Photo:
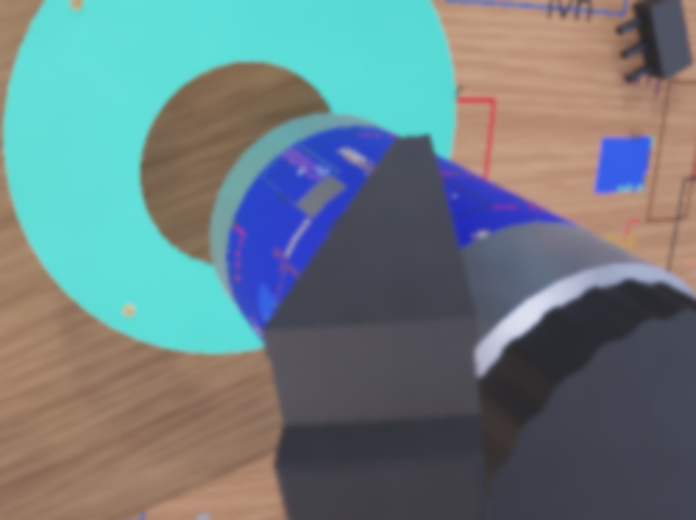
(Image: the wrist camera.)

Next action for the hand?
It's lined up and straight, so push it straight in.
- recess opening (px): (245, 168)
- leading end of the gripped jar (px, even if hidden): (320, 225)
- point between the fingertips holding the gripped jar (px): (428, 294)
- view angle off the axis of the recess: 23.1°
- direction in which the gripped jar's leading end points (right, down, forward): [-0.48, -0.29, 0.83]
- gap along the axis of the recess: 58.0 mm
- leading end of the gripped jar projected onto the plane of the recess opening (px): (251, 166)
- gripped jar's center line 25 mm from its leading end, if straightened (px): (360, 259)
